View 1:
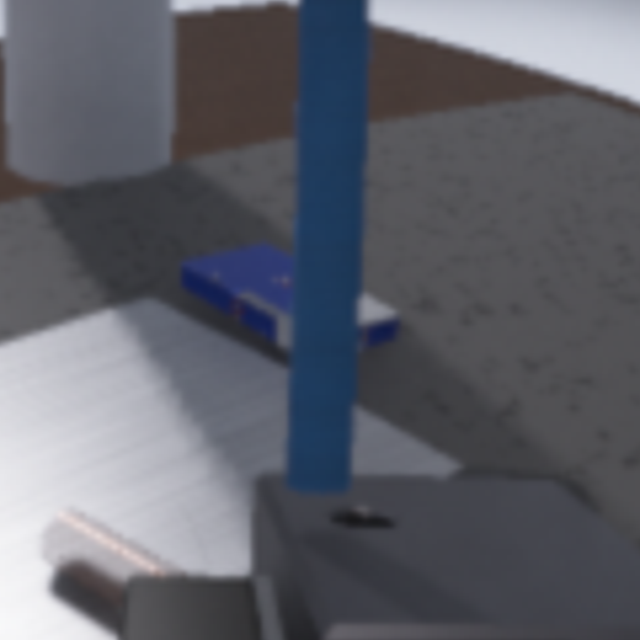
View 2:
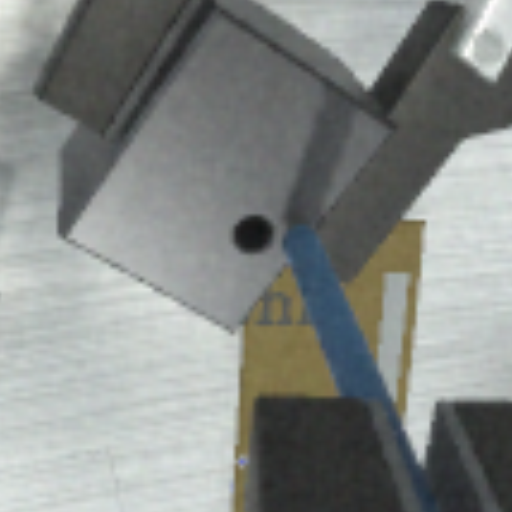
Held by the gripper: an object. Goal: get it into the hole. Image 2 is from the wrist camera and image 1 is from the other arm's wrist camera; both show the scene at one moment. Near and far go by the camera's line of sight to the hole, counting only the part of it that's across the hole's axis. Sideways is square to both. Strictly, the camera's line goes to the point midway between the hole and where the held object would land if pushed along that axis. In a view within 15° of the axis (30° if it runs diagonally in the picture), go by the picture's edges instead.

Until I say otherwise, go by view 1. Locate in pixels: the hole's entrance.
[363, 517]
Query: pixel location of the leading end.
[317, 485]
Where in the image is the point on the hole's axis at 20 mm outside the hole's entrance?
[380, 231]
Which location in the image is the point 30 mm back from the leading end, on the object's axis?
[334, 27]
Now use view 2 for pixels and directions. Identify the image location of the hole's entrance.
[253, 234]
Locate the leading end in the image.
[300, 242]
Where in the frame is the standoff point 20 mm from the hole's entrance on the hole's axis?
[281, 314]
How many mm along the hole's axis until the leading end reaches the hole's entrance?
3.1 mm
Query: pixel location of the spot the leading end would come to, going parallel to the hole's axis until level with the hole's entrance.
[295, 231]
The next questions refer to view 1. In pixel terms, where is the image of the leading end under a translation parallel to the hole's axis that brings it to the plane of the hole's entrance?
[314, 530]
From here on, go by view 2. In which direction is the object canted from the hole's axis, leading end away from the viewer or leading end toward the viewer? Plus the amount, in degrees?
0°
